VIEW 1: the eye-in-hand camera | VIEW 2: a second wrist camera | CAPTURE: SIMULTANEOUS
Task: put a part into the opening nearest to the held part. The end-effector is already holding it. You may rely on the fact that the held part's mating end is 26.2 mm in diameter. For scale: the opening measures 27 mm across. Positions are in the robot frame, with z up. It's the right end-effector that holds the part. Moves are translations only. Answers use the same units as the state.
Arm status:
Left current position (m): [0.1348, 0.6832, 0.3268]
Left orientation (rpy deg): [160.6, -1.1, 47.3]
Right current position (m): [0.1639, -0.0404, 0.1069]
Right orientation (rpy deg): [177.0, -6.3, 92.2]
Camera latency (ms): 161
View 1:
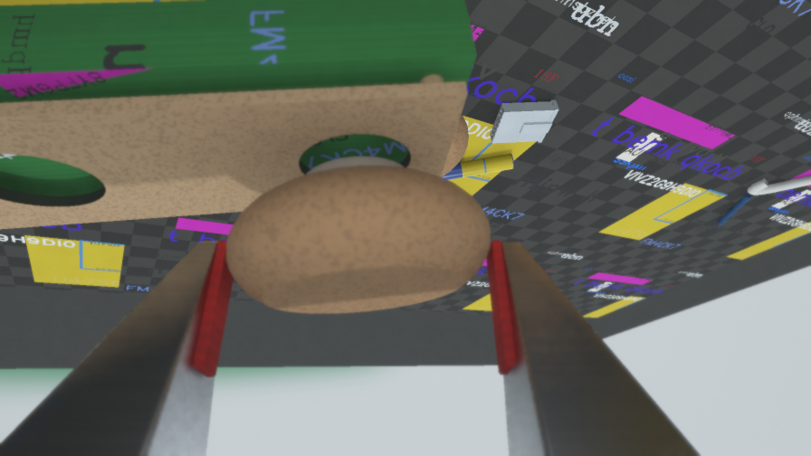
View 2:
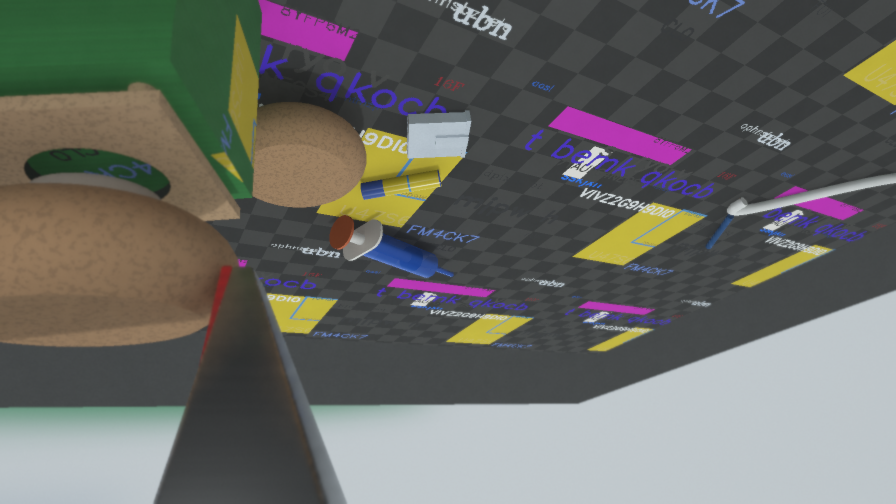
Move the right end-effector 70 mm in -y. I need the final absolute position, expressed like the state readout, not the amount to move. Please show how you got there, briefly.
Now at [0.1639, -0.0404, 0.1069]
Move by [0.0000, -0.0700, 0.0000]
x: 0.1639 + 0.0000 = 0.1639
y: -0.0404 - 0.0700 = -0.1104
z: 0.1069 + 0.0000 = 0.1069
Answer: [0.1639, -0.1104, 0.1069]
